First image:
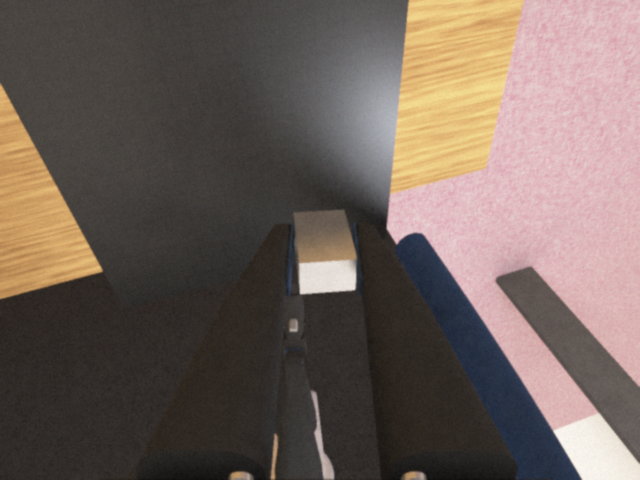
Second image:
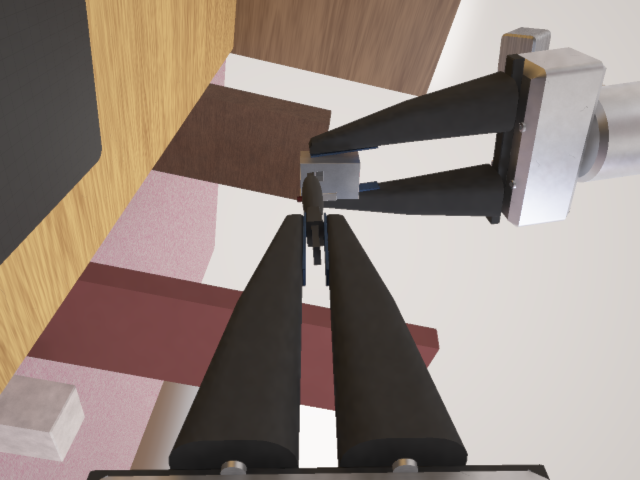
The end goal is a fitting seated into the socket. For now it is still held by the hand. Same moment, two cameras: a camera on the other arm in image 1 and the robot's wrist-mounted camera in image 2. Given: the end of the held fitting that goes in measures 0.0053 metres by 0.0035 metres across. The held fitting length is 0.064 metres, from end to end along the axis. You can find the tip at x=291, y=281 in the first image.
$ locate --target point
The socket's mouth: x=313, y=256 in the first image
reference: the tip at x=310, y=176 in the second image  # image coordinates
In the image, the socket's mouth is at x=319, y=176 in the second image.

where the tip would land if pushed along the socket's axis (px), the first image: x=290, y=250
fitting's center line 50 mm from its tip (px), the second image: x=315, y=234
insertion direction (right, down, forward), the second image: [-0.02, -0.58, 0.81]

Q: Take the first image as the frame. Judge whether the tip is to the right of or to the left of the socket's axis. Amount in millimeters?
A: left, 9.6 mm

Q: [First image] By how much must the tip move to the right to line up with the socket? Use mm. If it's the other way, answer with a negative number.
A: 9.6

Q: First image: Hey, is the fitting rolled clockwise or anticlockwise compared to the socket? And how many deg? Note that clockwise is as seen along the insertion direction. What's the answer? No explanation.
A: anticlockwise, 3 degrees
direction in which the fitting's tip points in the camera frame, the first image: [0.01, -0.80, -0.60]
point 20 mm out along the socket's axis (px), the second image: x=319, y=195

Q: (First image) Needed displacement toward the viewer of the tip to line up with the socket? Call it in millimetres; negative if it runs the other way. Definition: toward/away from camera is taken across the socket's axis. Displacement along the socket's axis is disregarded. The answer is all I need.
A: 3.9

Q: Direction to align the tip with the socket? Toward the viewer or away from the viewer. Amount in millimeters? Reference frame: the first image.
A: toward, 3.9 mm
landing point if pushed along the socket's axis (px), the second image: x=310, y=160
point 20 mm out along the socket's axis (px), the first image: x=313, y=289
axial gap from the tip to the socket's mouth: 18.2 mm
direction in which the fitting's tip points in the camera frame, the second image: [-0.05, -0.58, 0.81]

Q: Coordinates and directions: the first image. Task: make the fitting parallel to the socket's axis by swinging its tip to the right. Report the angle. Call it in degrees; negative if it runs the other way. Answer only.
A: 0

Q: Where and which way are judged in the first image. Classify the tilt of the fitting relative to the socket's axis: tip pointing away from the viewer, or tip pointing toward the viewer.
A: away
